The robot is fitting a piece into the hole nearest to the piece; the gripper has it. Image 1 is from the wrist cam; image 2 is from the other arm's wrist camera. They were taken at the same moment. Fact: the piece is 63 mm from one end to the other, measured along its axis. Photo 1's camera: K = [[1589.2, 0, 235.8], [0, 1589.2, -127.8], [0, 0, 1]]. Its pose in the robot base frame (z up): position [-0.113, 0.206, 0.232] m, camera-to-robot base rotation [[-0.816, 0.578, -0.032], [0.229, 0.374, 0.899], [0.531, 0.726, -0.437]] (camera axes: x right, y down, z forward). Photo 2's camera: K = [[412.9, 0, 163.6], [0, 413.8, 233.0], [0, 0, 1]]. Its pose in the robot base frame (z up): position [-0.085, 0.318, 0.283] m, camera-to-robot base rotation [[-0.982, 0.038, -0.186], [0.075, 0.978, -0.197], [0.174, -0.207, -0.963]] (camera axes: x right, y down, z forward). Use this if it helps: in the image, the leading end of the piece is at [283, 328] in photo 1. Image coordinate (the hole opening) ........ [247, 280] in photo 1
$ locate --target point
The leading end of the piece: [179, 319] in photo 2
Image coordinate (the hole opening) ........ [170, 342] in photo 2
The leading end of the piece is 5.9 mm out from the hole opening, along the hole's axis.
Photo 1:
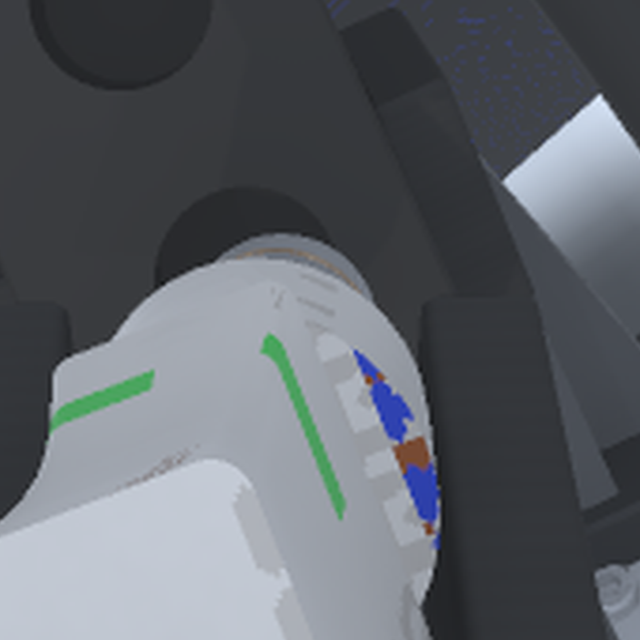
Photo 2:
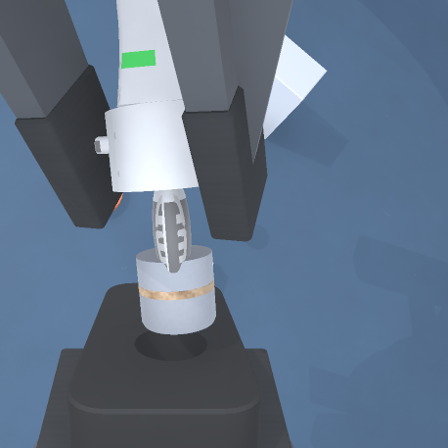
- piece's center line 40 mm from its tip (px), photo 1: [232, 539]
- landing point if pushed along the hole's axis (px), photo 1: [281, 309]
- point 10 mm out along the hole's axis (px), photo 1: [247, 309]
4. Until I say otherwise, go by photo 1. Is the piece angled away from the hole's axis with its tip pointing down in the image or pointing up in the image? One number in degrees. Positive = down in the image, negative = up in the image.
-1
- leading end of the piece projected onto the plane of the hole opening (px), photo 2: [178, 350]
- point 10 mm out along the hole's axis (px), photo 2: [171, 292]
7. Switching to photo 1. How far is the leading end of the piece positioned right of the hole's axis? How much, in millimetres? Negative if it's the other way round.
3
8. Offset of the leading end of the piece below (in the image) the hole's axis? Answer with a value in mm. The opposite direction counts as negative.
2
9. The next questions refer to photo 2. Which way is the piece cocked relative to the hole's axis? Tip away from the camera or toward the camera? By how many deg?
toward, 1°
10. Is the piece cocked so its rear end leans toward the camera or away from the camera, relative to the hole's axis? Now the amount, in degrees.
away, 1°
